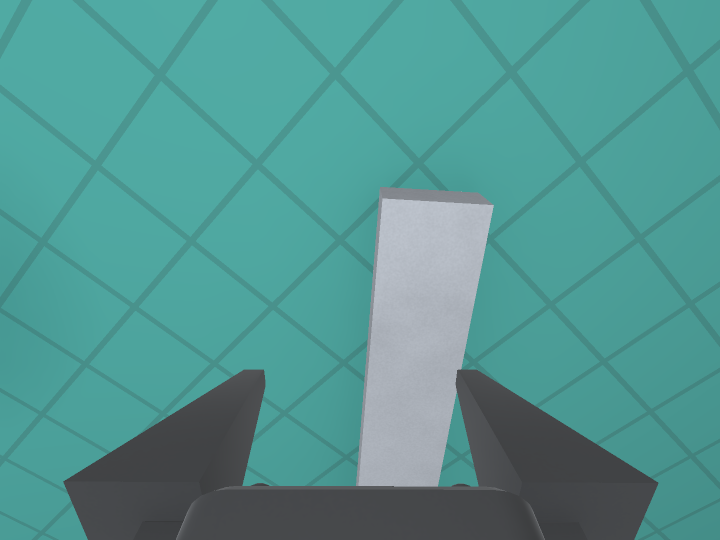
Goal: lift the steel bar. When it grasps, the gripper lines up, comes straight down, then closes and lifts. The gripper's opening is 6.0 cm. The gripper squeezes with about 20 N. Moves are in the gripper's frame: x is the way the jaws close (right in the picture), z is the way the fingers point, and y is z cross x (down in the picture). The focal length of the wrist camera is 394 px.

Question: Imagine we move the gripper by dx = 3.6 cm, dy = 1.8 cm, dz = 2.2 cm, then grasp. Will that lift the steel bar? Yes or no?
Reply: No

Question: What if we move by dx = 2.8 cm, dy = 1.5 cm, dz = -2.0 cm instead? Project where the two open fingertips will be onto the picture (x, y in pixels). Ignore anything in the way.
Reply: [352, 467] and [565, 467]

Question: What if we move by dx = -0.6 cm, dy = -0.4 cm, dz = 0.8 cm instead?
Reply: [249, 351] and [432, 351]

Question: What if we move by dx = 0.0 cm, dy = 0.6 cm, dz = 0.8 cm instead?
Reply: [271, 373] and [449, 374]

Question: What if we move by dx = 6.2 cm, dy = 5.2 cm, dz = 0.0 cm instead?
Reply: [449, 491] and [613, 492]

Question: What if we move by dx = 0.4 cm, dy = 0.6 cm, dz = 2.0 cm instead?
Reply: [289, 355] and [452, 355]
